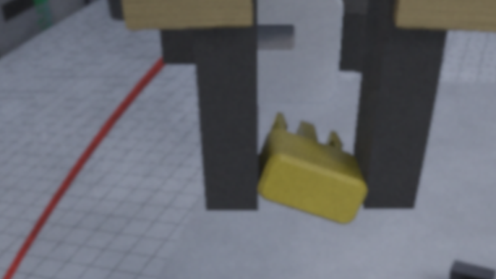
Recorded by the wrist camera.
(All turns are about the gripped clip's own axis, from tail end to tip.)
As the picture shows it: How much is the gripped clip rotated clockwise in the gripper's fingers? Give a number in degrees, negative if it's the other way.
20.0
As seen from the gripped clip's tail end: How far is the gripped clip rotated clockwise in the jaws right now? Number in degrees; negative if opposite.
20.0
